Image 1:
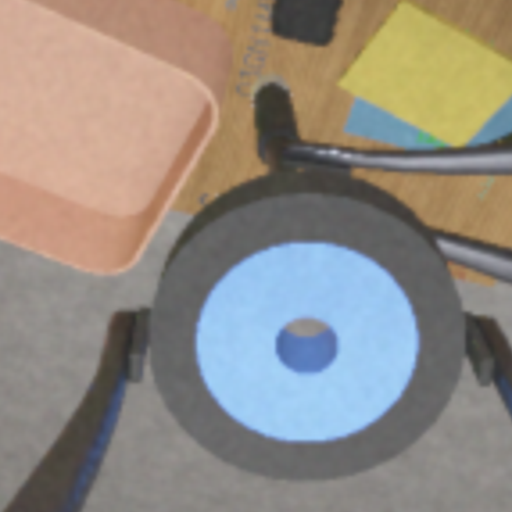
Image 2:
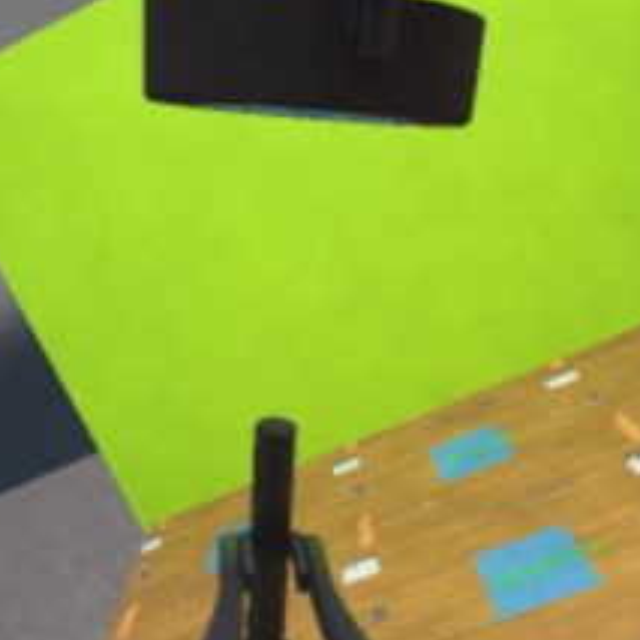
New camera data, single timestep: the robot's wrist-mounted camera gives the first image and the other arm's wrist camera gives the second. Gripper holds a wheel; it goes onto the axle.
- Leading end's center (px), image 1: (306, 309)
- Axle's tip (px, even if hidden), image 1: (289, 216)
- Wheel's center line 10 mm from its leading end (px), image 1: (306, 337)
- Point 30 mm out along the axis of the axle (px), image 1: (298, 278)
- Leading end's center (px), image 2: (306, 114)
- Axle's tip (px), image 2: (275, 423)
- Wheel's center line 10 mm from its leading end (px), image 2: (313, 36)
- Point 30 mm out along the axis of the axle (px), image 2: (284, 237)
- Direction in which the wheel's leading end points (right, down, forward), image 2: [-0.08, 0.92, 0.37]
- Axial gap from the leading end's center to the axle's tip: 47.1 mm
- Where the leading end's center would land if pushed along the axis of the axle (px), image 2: (289, 423)
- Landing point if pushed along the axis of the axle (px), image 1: (290, 205)
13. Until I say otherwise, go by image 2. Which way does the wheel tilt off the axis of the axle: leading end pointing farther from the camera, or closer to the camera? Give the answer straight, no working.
Closer
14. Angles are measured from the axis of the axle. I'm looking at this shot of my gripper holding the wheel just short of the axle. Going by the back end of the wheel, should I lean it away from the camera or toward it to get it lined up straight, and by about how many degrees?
Toward the camera, 4°
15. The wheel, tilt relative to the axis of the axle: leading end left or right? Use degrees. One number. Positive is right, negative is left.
-1
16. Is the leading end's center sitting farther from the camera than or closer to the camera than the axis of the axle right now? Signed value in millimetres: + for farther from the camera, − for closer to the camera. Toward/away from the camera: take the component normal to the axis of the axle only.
0.4
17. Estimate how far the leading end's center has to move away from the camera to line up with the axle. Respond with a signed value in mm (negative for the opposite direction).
-0.4
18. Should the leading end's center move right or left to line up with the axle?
Left
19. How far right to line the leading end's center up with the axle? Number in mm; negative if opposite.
-2.3
